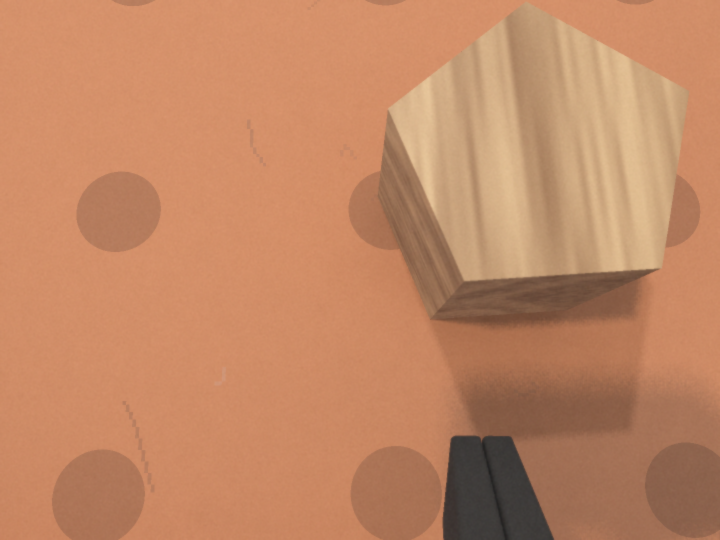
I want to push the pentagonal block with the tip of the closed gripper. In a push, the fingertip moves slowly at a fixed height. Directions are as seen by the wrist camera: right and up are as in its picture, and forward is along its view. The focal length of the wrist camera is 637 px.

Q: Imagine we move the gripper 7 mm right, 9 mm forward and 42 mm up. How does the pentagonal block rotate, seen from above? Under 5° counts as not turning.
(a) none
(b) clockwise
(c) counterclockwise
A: a

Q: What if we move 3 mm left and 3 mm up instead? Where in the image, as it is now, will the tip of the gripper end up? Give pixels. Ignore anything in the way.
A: (457, 464)
